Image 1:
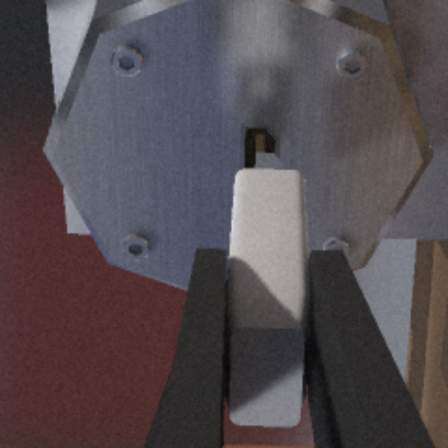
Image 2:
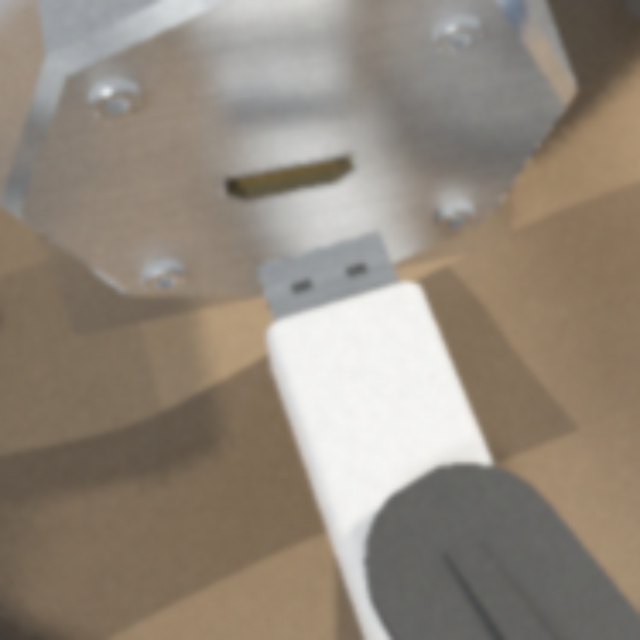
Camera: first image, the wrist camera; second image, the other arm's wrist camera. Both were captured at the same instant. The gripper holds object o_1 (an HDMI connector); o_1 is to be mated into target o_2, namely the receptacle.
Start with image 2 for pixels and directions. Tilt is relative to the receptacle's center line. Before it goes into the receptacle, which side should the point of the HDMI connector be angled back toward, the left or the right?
It should be angled back toward the right.
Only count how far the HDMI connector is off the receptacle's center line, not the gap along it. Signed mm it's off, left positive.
-1 mm
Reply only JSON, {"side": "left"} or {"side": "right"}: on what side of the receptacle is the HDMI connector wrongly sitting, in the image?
{"side": "right"}
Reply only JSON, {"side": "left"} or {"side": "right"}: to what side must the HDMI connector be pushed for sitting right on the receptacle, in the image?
{"side": "left"}
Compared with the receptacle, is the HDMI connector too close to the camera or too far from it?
Too far
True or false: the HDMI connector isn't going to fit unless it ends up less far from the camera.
True
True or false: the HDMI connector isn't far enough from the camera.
False
